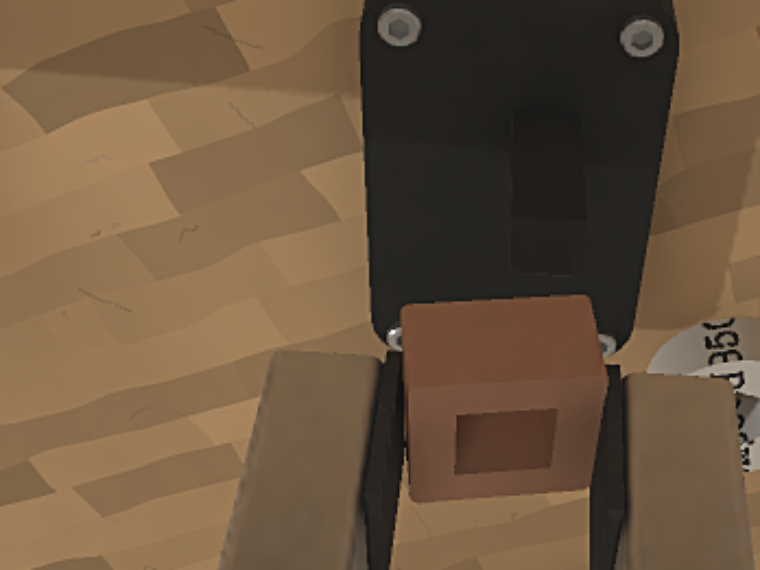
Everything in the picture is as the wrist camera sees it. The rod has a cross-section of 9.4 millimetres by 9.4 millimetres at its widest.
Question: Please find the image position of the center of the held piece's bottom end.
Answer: (492, 359)

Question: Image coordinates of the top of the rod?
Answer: (547, 255)

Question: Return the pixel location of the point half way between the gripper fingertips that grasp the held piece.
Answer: (500, 409)

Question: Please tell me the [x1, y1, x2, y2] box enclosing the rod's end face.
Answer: [520, 234, 575, 275]

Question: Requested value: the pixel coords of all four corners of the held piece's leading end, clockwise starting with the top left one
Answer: (400, 302), (590, 292), (573, 409), (402, 421)

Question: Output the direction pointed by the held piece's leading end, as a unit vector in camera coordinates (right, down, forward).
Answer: [-0.14, -0.75, 0.64]

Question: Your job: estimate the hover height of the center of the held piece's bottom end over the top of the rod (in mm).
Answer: 19.3

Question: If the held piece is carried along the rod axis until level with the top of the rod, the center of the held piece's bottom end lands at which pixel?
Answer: (493, 250)

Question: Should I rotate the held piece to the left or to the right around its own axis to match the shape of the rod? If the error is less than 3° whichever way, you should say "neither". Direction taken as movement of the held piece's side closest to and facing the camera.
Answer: neither

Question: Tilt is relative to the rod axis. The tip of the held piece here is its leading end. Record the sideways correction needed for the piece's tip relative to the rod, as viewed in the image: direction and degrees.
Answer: Right, 7°

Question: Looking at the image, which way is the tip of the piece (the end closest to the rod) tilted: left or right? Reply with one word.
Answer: left

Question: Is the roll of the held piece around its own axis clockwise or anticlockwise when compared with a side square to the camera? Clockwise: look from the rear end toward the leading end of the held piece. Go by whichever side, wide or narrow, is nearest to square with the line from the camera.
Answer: clockwise

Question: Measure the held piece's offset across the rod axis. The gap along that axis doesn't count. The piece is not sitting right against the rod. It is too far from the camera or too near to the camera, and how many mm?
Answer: Too near to the camera, by 0.9 mm.

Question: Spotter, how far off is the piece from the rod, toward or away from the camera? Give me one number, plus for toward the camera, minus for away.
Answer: +0.9 mm

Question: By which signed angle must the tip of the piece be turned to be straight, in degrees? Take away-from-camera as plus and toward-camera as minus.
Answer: +4°

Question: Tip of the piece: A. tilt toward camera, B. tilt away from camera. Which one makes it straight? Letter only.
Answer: B
